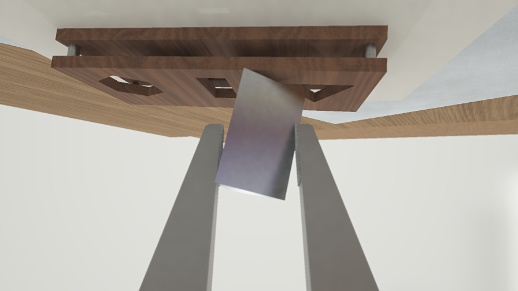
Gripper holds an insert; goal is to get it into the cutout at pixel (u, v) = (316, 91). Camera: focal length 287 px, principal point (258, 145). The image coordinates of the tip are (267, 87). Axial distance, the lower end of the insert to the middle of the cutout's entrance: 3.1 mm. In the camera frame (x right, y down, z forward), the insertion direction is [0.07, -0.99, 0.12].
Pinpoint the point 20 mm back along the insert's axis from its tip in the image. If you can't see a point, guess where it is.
(257, 129)

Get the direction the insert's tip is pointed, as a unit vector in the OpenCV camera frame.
[0.22, -0.95, 0.22]

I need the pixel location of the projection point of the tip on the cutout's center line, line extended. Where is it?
(315, 97)

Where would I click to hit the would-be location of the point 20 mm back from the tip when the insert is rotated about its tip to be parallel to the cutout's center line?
(264, 131)

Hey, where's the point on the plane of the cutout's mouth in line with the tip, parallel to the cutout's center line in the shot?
(267, 81)

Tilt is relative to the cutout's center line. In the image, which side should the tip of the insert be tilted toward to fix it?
Left

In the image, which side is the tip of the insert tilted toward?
Right

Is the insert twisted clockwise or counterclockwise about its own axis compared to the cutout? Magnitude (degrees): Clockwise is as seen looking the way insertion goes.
33 deg clockwise

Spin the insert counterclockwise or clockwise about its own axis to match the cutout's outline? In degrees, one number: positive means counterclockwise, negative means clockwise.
33

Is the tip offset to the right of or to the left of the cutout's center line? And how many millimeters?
23 mm left

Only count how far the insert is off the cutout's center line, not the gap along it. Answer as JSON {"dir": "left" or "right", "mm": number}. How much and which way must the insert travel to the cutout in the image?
{"dir": "right", "mm": 23}

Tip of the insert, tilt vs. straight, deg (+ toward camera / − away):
-7°

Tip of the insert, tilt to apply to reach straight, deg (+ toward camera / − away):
7°

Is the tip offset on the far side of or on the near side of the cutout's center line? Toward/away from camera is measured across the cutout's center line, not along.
Near side

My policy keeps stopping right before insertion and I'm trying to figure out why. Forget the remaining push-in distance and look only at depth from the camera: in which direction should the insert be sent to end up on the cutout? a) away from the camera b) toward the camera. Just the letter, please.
a
